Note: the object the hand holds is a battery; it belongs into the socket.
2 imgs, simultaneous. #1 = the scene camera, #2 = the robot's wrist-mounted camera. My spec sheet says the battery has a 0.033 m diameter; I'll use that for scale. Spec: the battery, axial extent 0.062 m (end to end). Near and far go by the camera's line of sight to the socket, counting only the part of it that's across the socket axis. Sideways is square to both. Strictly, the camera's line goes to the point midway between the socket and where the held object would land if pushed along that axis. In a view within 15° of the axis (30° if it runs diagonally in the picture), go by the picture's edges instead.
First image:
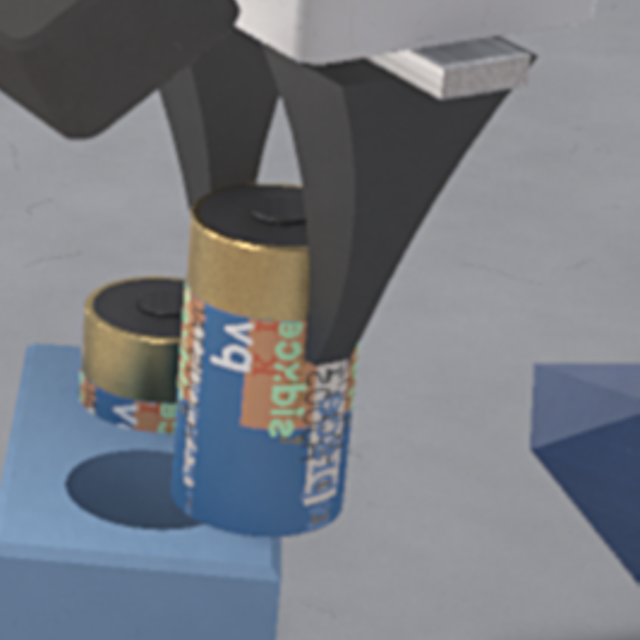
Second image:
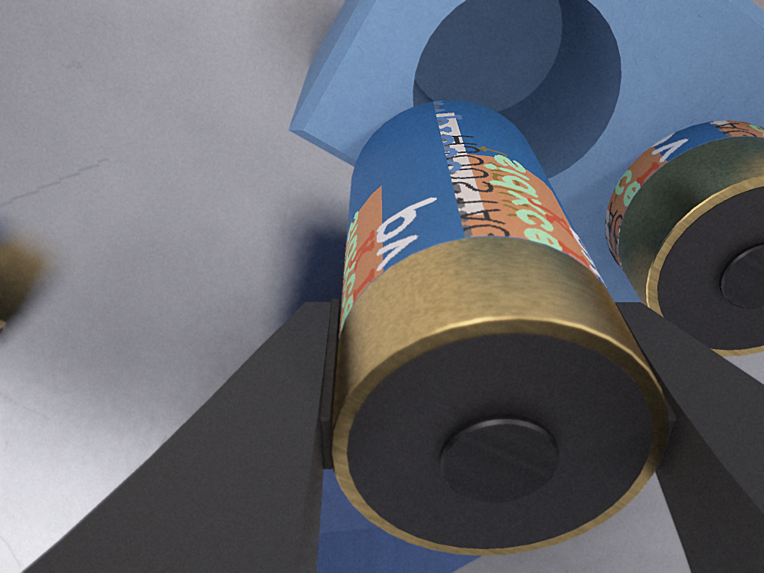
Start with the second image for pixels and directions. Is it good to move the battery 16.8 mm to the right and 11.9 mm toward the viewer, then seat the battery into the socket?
Yes. It's already straight, so go ahead.
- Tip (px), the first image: (256, 497)
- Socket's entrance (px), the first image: (150, 488)
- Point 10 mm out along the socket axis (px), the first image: (153, 444)
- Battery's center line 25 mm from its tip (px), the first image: (266, 384)
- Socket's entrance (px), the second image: (516, 92)
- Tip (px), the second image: (443, 192)
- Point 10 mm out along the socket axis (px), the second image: (528, 112)
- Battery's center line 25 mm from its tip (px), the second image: (459, 265)
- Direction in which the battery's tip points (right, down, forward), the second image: [0.00, -0.54, 0.84]
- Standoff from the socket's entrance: 0.2 mm
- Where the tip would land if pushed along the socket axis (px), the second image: (443, 191)
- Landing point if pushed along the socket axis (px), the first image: (256, 498)
